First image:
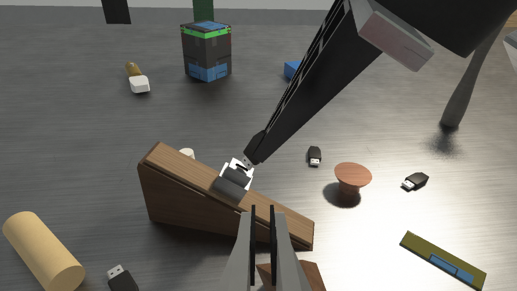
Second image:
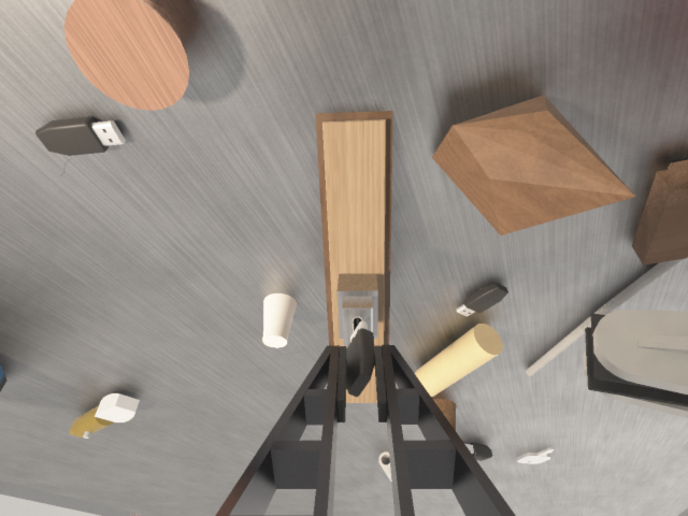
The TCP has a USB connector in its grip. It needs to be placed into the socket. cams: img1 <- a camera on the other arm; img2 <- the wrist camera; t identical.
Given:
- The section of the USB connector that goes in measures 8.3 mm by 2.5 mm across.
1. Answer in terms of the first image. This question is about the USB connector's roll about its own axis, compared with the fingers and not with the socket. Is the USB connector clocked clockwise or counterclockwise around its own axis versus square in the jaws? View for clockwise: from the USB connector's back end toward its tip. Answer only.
clockwise
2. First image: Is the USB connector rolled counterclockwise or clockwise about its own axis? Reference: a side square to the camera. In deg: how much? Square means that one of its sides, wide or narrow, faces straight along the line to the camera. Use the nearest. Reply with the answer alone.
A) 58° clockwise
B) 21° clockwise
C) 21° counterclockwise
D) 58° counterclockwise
B
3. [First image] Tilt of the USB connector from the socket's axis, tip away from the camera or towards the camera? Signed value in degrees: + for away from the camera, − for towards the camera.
0
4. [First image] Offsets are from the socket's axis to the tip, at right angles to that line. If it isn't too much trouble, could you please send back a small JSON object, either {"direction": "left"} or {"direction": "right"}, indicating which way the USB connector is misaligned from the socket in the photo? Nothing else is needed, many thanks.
{"direction": "right"}
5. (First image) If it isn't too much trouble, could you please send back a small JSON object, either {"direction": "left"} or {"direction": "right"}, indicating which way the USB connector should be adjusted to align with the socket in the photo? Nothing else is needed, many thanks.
{"direction": "left"}
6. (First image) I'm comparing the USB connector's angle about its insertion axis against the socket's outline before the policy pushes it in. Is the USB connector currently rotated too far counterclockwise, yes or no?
No.
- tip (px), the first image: (245, 165)
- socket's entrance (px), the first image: (241, 167)
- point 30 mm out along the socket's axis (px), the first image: (263, 131)
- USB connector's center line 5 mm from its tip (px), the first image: (249, 160)
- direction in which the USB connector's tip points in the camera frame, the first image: [-0.47, 0.67, 0.58]
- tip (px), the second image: (358, 330)
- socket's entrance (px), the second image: (357, 328)
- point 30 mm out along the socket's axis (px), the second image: (357, 393)
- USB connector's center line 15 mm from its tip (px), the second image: (359, 359)
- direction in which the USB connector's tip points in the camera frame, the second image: [0.03, -0.38, 0.92]
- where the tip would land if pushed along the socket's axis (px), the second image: (358, 325)
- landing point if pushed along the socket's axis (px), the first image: (243, 168)
